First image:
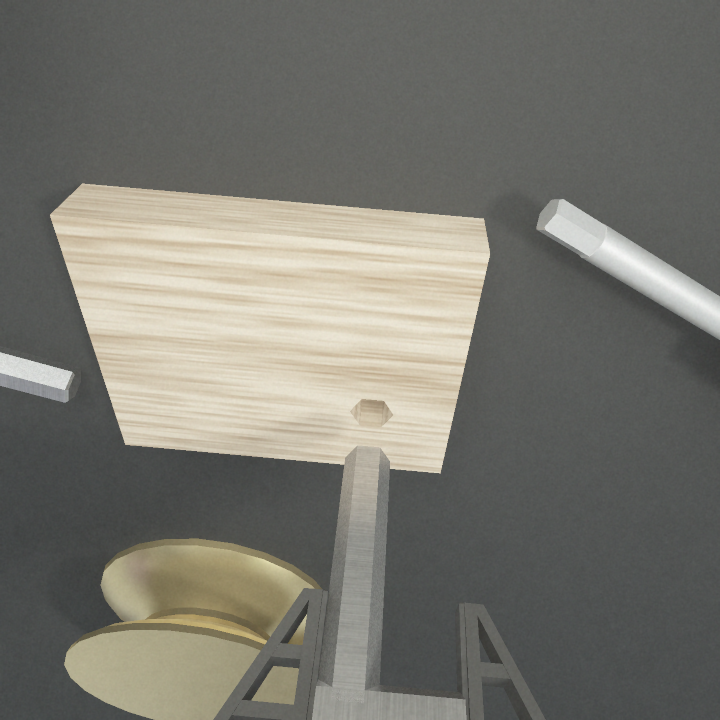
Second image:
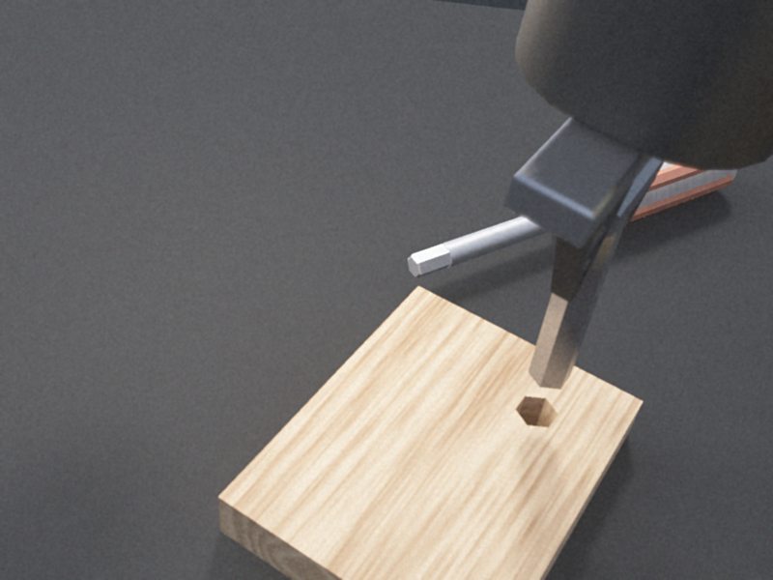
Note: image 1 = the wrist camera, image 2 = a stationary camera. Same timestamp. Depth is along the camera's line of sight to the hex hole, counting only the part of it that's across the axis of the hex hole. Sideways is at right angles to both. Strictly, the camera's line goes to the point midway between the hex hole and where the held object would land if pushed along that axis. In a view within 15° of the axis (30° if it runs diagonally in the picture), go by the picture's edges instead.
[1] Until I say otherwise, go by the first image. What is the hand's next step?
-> It's lined up and straight, so slide it straight in.
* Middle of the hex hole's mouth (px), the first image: (371, 413)
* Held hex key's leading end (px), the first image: (367, 457)
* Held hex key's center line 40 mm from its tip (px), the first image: (350, 662)
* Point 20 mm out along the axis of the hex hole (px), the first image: (365, 487)
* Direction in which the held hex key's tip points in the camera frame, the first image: [0.06, -0.65, 0.76]
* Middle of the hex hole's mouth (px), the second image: (536, 411)
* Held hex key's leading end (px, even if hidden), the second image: (548, 375)
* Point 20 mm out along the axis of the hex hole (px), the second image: (556, 352)
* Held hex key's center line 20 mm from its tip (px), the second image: (569, 311)
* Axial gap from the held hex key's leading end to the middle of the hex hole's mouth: 12.4 mm
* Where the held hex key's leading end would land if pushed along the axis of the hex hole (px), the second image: (536, 411)
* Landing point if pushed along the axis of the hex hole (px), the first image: (371, 413)
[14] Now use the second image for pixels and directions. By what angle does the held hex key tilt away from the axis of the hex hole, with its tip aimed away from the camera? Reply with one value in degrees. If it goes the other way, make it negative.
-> 0
